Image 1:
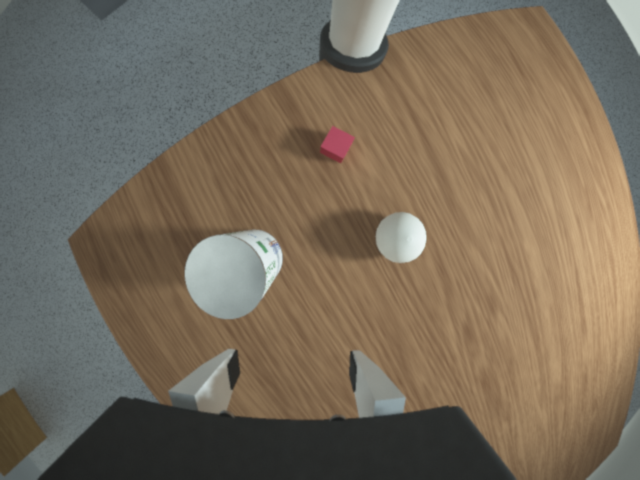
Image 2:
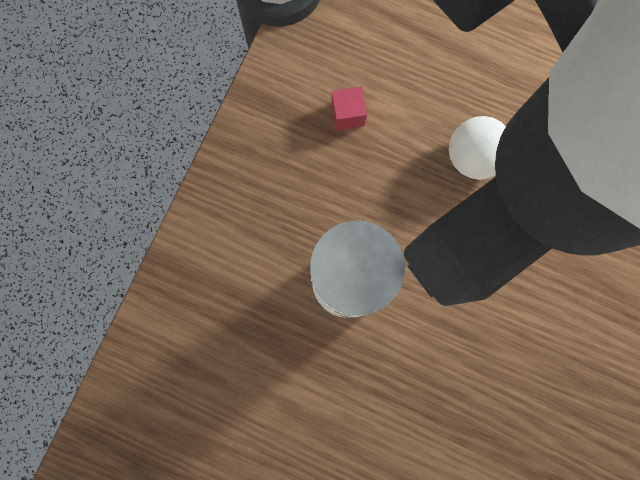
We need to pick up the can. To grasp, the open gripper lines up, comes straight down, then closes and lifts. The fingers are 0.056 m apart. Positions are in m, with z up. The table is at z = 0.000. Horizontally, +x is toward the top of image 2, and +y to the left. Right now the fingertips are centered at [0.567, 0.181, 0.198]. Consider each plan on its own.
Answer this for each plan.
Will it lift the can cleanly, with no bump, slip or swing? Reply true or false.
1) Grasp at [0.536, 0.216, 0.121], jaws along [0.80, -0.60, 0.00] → false
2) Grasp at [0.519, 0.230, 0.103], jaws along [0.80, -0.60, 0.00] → false
